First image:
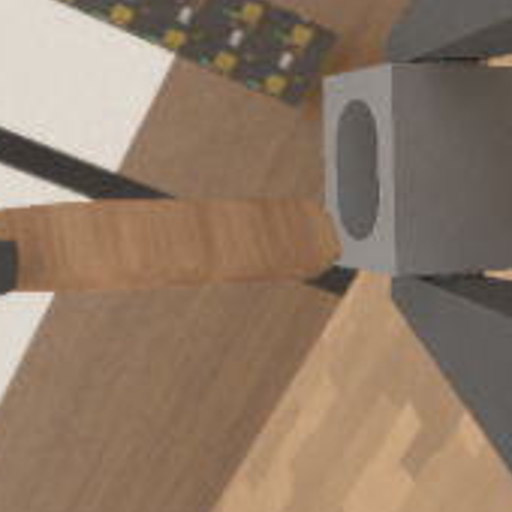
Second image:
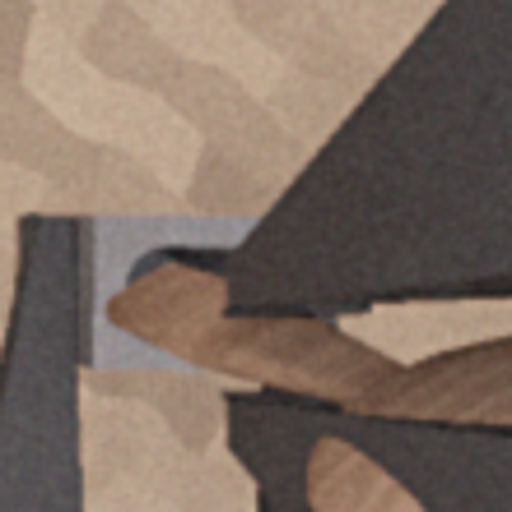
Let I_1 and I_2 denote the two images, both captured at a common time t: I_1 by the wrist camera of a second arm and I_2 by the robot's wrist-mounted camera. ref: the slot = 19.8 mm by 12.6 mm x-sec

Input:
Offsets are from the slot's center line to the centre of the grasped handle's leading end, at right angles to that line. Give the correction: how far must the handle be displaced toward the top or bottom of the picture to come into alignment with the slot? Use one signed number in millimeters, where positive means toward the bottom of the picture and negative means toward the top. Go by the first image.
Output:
-9.1 mm
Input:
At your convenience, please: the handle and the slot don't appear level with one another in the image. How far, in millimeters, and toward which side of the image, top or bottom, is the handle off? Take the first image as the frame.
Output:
Toward the bottom, 9.1 mm
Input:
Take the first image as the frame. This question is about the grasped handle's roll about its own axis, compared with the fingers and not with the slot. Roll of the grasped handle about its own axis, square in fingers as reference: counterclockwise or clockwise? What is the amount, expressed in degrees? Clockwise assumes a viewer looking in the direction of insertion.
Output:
counterclockwise, 30 degrees
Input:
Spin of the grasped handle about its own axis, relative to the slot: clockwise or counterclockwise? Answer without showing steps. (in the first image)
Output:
counterclockwise
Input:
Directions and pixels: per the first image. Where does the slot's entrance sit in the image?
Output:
[356, 169]
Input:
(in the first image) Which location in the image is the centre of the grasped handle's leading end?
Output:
[331, 235]
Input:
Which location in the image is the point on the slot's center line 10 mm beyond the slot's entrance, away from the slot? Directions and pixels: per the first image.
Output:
[291, 170]
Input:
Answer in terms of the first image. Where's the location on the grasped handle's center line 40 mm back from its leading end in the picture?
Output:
[47, 247]
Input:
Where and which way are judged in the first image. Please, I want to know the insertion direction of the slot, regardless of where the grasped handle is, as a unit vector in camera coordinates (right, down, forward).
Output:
[0.94, 0.00, 0.34]
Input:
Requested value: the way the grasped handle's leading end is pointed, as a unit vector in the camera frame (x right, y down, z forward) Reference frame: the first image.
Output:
[0.91, 0.01, 0.42]
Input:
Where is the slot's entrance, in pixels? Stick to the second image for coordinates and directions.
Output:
[196, 293]
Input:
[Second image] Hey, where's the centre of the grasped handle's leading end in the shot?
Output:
[138, 292]
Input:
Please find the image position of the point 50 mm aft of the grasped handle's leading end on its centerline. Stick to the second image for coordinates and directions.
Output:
[280, 348]
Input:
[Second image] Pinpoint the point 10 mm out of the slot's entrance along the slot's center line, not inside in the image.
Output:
[221, 294]
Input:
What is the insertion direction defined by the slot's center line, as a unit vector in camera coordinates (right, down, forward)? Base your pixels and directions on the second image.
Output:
[-0.16, -0.01, 0.99]
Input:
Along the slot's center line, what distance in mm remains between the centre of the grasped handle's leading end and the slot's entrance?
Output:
4.0 mm
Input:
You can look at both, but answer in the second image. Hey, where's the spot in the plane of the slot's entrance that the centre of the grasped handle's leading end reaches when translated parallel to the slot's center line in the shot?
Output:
[130, 292]
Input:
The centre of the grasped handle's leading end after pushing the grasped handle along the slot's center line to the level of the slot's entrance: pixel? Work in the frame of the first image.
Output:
[358, 234]
